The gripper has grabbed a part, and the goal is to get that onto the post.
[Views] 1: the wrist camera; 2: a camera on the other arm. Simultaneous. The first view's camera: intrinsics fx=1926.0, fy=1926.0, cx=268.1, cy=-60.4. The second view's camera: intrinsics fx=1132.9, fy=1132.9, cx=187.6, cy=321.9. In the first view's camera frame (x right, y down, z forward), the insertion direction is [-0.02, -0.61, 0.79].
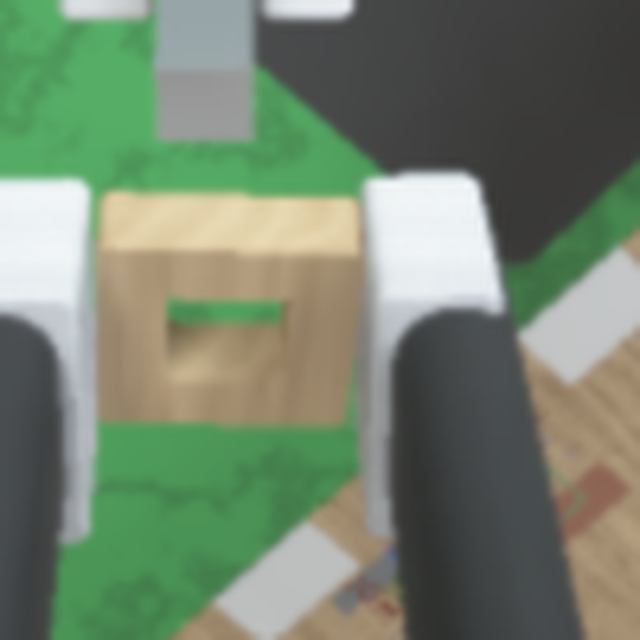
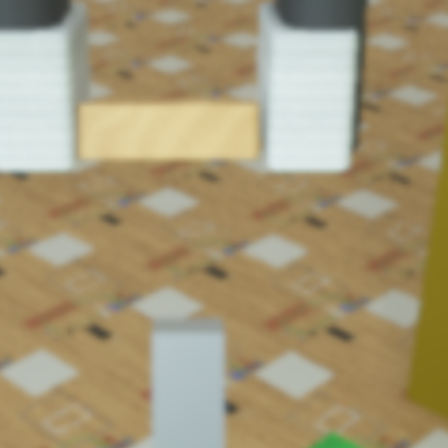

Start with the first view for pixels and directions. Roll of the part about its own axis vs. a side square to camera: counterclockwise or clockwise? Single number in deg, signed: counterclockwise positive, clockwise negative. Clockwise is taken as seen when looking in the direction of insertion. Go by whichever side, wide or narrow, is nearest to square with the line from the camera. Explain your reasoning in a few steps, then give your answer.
Across its leading end, its midline runs from (98, 280) to (351, 286)
Square to the camera, that would run from (98, 284) to (351, 282)
So it's rolled about 3° clockwise
=> -3
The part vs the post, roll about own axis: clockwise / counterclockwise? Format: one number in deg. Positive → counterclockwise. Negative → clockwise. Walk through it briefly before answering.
Across its leading end, its midline runs from (98, 280) to (351, 286)
Matched to the post, that would run from (98, 284) to (351, 282)
So it's rolled about 3° clockwise
=> -3
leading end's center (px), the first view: (225, 283)
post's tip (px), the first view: (204, 105)
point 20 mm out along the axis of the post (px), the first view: (203, 252)
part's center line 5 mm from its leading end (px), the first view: (225, 325)
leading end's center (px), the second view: (173, 153)
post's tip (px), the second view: (188, 325)
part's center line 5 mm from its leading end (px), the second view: (173, 116)
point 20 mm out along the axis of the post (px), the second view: (188, 181)
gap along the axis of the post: 23.7 mm
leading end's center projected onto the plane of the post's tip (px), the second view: (173, 324)
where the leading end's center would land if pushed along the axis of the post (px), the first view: (224, 107)
